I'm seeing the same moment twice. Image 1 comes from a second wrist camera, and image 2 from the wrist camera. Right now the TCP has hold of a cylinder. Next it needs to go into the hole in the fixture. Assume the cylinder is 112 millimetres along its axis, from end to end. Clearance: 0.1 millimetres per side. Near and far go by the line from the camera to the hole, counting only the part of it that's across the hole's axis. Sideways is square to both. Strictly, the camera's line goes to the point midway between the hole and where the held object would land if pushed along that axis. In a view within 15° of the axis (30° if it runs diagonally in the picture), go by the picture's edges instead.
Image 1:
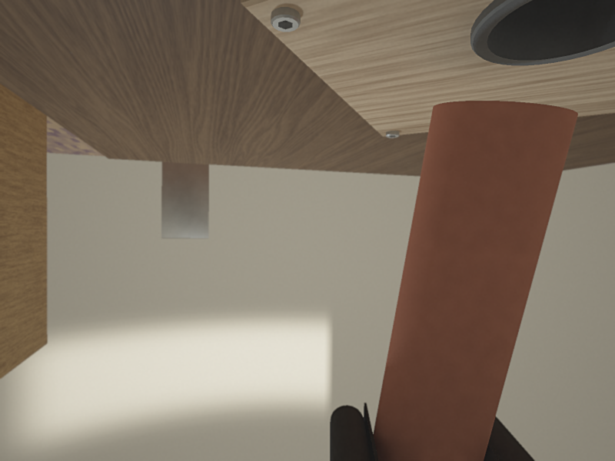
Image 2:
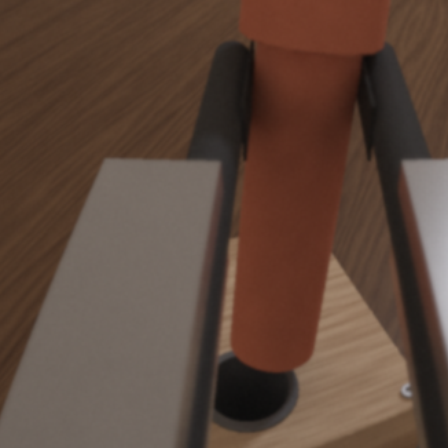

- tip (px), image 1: (499, 111)
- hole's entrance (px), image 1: (570, 25)
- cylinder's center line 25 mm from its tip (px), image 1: (472, 234)
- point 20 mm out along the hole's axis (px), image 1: (567, 143)
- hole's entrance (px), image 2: (247, 386)
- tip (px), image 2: (272, 343)
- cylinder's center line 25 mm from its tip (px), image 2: (280, 276)
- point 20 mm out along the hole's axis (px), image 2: (243, 349)
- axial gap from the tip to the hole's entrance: 11.8 mm
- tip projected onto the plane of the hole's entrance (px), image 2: (273, 365)
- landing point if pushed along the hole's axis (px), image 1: (501, 51)
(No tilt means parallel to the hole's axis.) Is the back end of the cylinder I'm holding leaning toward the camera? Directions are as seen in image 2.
No.
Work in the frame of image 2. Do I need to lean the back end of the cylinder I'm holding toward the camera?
Yes.
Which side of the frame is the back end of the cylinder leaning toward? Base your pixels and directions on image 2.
Right
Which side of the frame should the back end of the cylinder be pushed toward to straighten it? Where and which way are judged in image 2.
Left
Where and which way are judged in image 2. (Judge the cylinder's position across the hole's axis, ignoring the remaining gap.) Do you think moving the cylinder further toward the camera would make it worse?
No
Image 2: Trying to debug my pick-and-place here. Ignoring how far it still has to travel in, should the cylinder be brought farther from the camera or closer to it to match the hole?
Closer
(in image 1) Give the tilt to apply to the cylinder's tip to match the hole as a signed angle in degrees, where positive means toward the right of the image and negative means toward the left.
-11.3°
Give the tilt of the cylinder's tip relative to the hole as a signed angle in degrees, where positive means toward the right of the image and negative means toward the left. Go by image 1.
+11.3°
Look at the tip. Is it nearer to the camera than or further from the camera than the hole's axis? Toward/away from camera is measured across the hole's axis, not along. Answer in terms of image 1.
further
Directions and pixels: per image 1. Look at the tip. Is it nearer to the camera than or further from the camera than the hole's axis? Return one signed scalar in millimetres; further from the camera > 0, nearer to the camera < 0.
+3.9
